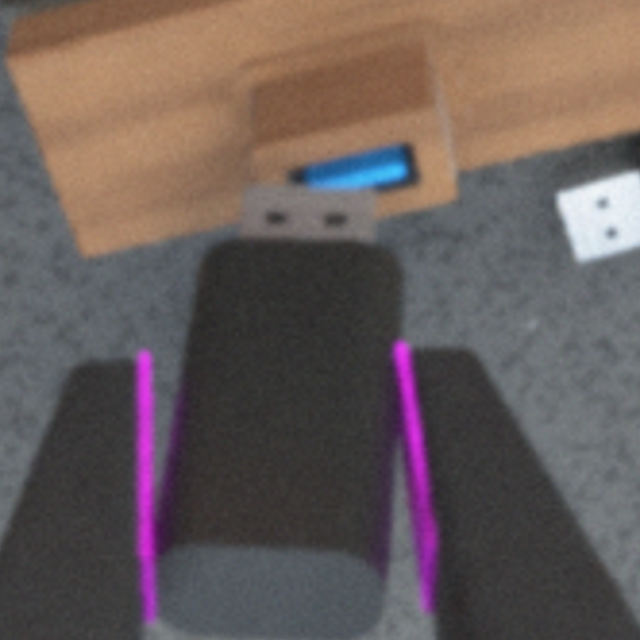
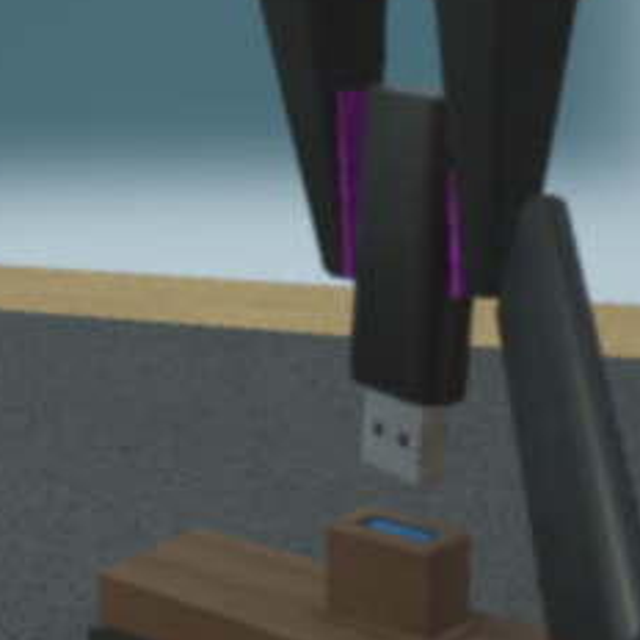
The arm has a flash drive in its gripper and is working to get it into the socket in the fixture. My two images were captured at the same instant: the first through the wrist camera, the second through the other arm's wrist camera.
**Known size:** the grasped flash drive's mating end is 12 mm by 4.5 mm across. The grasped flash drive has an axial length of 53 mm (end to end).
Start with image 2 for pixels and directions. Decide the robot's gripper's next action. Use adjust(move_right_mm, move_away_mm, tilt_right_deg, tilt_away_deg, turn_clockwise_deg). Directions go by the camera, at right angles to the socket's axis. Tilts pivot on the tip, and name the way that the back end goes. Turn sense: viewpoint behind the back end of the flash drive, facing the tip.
adjust(-0.3, 5.4, -3, 2, -15)
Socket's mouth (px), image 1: (353, 177)
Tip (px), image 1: (309, 205)
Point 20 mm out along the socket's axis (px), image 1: (357, 296)
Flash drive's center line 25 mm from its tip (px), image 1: (291, 370)
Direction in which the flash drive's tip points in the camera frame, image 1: [0.12, -0.66, 0.74]
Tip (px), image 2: (400, 471)
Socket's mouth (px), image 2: (397, 527)
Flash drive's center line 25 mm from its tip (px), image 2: (412, 295)
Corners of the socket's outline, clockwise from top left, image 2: (351, 522), (371, 512), (444, 532), (425, 542)
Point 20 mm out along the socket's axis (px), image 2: (398, 391)
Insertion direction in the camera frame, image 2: [0.01, 0.99, 0.16]
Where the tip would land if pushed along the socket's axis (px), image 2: (399, 540)
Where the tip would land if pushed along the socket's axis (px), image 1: (309, 147)
